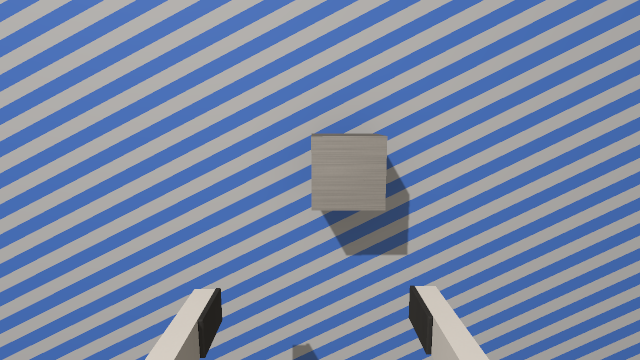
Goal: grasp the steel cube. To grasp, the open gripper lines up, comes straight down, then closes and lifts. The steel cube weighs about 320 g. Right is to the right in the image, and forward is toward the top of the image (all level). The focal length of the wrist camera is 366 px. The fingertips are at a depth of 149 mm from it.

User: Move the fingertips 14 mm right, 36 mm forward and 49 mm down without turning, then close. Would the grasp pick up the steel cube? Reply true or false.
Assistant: true
